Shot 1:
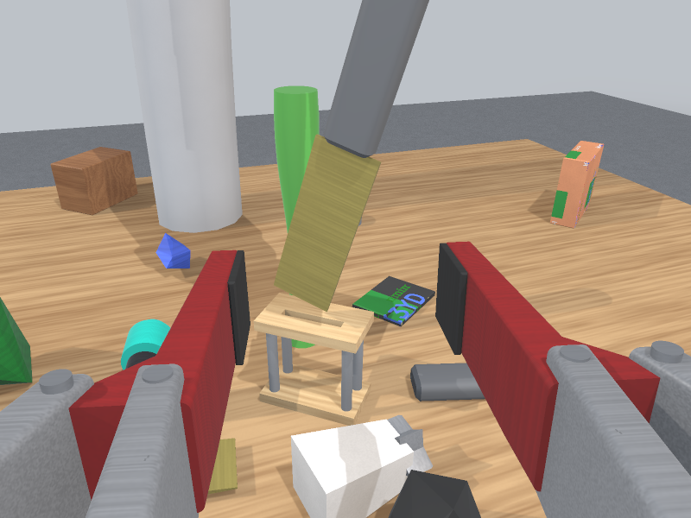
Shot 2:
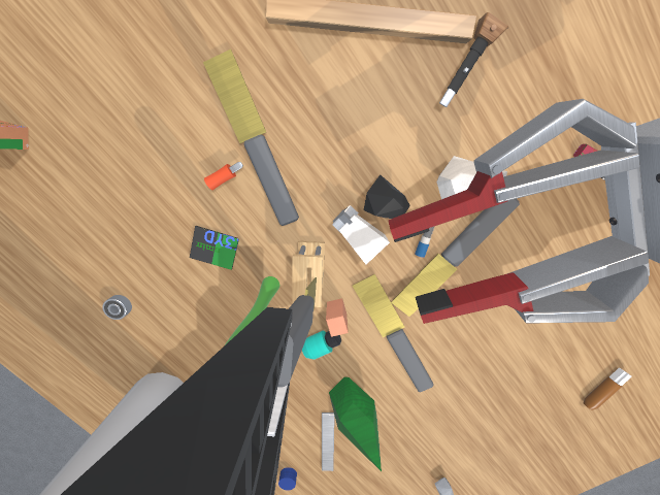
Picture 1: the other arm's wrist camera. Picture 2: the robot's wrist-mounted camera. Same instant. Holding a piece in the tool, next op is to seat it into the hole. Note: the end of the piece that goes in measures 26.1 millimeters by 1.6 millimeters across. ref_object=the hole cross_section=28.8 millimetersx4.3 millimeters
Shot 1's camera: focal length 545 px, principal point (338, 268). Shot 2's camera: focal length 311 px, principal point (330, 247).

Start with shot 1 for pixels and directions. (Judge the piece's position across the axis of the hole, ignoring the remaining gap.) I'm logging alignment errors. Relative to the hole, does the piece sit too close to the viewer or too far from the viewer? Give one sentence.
It sits too close to the viewer.
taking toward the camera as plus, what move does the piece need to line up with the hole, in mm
-4.7 mm
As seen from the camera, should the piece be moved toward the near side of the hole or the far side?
far
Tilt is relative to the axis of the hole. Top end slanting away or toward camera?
toward
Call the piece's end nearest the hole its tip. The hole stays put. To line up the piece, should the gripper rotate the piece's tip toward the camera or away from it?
Rotate the tip 5° toward the camera.
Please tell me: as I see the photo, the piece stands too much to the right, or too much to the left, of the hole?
Too much to the left
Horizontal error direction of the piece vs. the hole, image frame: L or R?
L
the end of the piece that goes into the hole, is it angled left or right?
left
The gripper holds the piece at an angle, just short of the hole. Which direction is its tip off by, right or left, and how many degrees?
Left, 16 degrees
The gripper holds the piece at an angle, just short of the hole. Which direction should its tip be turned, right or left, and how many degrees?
Right, 16 degrees
